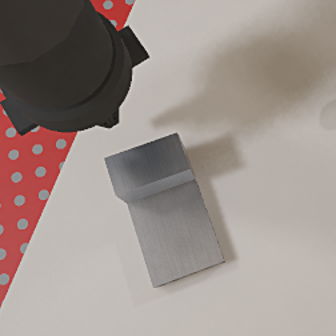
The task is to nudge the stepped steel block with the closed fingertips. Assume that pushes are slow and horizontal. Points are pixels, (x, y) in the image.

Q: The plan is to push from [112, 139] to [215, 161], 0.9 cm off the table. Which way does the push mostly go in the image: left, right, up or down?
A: right

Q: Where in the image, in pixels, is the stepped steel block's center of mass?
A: [162, 195]

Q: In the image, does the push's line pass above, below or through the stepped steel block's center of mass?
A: Above it

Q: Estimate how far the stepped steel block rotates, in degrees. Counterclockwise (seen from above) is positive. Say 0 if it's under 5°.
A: -24
